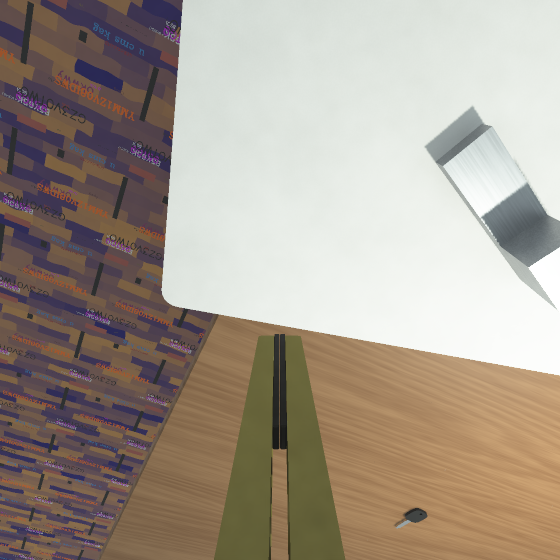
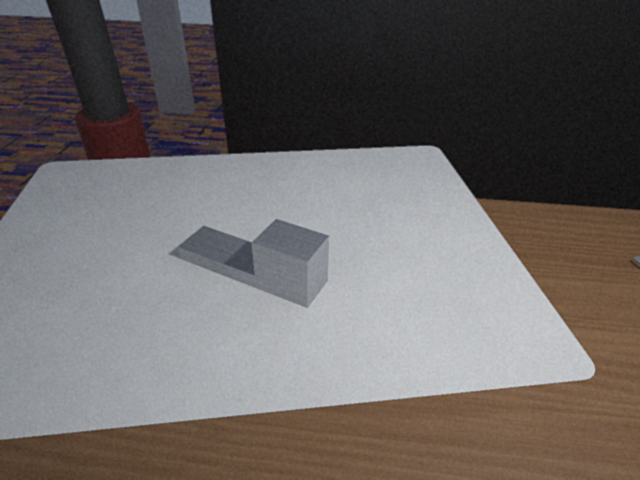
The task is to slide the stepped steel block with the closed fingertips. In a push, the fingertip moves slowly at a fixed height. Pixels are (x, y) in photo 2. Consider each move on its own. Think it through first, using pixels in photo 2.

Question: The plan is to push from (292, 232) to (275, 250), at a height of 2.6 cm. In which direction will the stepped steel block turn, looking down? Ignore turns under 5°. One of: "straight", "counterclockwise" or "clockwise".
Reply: Center of mass: (270, 260)
Looking along the push, its line passes 0.1 cm left of the center of mass.
That leaves almost no lever to turn it.
Answer: straight

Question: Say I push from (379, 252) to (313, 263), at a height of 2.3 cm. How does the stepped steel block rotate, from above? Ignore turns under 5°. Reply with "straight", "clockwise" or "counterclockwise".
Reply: Center of mass: (270, 260)
Looking along the push, its line passes 1.7 cm left of the center of mass.
Pushing on the left turns it clockwise.
Answer: clockwise

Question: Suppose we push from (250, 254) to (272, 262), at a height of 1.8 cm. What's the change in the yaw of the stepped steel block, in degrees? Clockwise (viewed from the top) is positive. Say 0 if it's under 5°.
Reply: Center of mass: (270, 260)
The line of the push goes through the center of mass.
That leaves almost no lever to turn it.
Answer: 0

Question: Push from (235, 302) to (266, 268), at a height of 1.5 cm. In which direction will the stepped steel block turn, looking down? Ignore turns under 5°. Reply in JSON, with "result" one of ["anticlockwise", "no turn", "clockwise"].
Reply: Center of mass: (270, 260)
The line of the push goes through the center of mass.
That leaves almost no lever to turn it.
Answer: {"result": "no turn"}

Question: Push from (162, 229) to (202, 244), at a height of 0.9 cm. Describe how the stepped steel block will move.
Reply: Center of mass: (270, 260)
The line of the push goes through the center of mass.
That leaves almost no lever to turn it.
Answer: It slides along with almost no turn.
